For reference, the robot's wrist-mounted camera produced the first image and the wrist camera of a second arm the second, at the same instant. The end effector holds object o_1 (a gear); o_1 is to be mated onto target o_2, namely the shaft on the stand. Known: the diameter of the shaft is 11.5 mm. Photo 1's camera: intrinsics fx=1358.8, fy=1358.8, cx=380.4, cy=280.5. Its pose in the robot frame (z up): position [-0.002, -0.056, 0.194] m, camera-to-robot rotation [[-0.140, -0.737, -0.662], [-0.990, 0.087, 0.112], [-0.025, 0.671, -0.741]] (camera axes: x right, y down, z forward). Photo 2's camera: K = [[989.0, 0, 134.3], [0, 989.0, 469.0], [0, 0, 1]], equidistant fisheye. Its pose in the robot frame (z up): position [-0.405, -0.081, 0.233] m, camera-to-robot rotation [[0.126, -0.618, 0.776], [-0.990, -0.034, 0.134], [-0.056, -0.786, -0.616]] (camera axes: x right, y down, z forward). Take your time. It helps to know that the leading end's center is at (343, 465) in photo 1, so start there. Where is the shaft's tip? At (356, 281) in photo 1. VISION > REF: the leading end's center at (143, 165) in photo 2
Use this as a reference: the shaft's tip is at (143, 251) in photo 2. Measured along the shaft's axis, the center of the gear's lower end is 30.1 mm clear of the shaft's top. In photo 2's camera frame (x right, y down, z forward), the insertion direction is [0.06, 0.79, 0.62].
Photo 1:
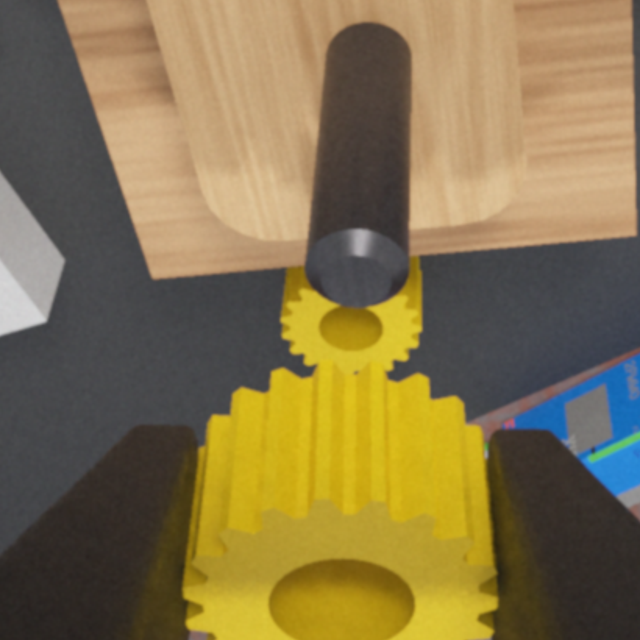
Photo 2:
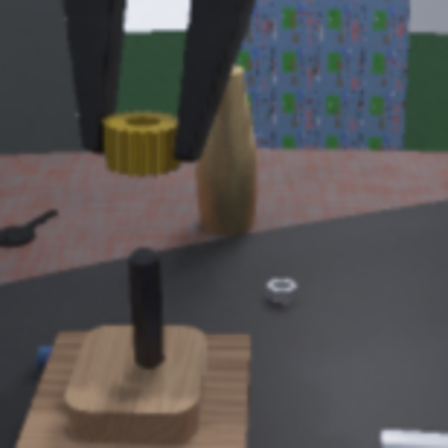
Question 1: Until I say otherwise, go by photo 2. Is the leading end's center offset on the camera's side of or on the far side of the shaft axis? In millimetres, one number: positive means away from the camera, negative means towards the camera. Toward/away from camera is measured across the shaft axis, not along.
4.9
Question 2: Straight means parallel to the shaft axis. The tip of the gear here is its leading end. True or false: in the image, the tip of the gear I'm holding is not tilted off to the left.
False
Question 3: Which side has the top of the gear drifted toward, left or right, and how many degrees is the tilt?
Right, 3°
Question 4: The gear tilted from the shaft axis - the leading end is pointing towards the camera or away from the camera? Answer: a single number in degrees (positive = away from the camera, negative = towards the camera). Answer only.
-2
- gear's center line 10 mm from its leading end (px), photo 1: (342, 553)
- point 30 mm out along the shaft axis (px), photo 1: (343, 500)
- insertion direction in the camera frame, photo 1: [0.03, -0.67, 0.74]
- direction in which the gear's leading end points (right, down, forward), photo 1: [-0.01, -0.63, 0.77]
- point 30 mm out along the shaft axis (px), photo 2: (138, 171)
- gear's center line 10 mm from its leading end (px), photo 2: (142, 136)
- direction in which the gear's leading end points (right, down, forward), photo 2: [0.01, 0.81, 0.59]
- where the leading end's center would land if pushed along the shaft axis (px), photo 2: (147, 245)
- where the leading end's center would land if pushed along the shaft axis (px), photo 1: (356, 245)
